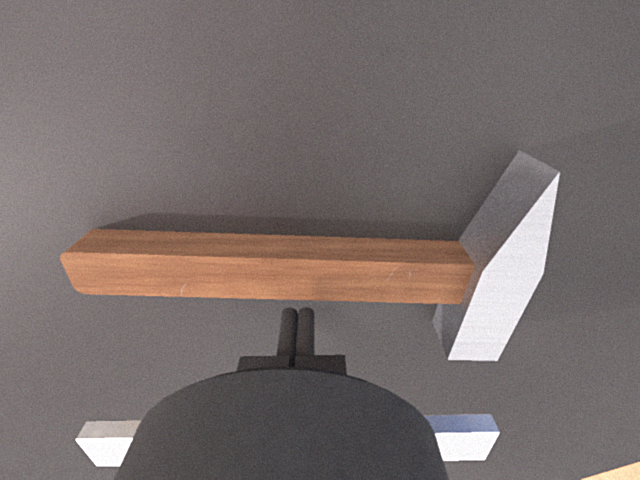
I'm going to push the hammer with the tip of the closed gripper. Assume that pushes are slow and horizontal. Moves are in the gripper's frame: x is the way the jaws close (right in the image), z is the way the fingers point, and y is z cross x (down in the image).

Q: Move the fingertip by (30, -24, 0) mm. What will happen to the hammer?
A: It slides, and turns clockwise by about 20° (seen from above).

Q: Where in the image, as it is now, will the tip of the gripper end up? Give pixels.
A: (371, 272)

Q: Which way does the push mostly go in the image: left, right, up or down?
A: right

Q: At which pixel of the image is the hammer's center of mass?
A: (464, 281)
